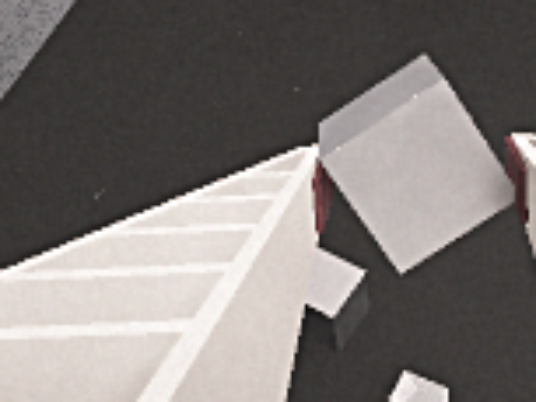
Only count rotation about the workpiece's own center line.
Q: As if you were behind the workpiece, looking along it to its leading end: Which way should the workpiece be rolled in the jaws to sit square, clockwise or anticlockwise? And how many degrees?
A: Clockwise, 30°
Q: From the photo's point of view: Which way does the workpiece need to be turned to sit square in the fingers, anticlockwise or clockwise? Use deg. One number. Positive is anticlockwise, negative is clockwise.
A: -30
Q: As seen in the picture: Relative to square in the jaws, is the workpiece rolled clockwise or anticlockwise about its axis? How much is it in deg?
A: Anticlockwise, 30°
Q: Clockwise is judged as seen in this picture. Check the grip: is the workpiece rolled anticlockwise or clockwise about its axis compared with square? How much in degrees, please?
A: Anticlockwise, 30°
